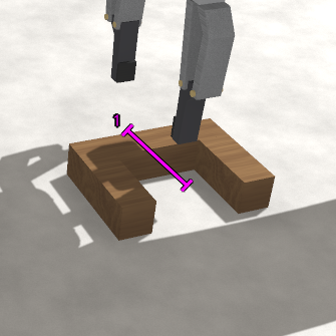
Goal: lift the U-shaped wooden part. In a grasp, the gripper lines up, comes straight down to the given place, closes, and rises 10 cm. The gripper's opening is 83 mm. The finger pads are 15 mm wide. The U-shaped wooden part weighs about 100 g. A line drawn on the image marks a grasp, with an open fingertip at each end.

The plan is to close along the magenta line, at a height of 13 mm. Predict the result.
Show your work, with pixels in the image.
Open fingertips: (127, 130) and (186, 185)
Way in: clear.
The fingers overlap it by 14 mm from their tips.
Width at the pads: 25 mm
Once gripped, the pads press on it head-on.
Weight: about 100 g
Center of mass: (161, 168), 22 mm horizontally from the middle of where it's gripped
The pads can hold that.
Answer: It's held firmly, and lifts cleanly.
